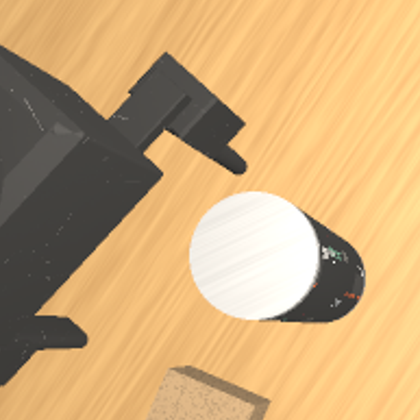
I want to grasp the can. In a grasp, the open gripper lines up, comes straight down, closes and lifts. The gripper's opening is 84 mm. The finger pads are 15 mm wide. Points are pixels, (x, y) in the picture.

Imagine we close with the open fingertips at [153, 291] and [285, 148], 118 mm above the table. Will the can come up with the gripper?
No
